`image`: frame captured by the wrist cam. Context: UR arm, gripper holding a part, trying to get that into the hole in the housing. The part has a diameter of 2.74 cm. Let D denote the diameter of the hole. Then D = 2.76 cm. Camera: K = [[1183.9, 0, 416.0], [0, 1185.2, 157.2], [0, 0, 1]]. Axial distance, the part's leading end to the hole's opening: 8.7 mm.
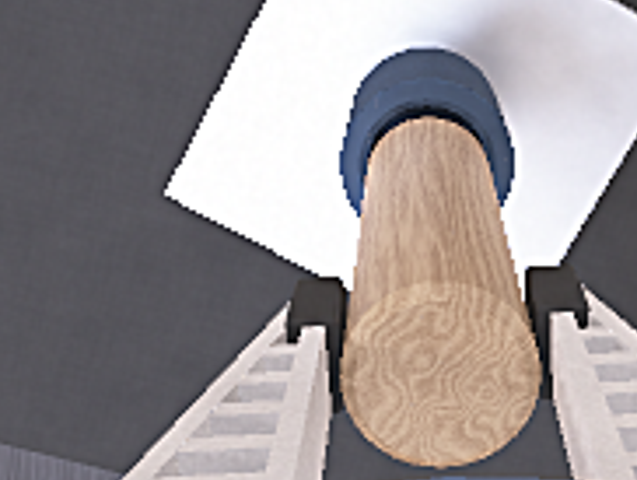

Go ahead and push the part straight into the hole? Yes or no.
Yes. It's lined up and straight, so slide it straight in.
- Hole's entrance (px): (427, 166)
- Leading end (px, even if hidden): (428, 175)
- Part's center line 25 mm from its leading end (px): (430, 207)
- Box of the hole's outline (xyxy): [367, 107, 486, 222]
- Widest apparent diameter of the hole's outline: 119 px
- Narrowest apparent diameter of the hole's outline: 115 px
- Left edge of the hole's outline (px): (367, 166)
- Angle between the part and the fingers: 0°
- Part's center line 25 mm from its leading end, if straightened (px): (430, 207)
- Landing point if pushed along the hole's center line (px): (427, 166)
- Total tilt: 0°
